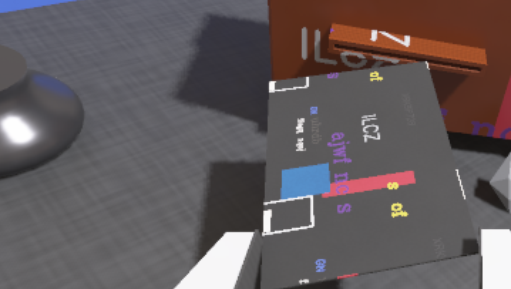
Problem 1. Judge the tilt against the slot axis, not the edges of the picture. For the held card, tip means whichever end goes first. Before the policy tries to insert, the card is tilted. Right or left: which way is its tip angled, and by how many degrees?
Left, 9 degrees
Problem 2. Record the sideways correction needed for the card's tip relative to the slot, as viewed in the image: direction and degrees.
Right, 9°
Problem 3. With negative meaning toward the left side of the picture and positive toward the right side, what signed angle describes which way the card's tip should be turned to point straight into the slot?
+9°
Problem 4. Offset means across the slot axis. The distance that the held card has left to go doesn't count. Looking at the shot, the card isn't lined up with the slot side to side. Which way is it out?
Left
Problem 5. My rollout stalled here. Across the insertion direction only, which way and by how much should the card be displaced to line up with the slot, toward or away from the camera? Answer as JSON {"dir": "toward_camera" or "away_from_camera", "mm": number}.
{"dir": "away_from_camera", "mm": 1.0}
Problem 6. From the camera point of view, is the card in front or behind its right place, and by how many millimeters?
In front, 1.0 mm
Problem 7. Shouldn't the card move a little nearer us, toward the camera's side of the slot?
No
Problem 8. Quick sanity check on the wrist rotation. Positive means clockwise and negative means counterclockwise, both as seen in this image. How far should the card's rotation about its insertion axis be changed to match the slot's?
13°
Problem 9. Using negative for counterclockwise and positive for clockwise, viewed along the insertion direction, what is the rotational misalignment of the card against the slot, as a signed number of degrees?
-13°
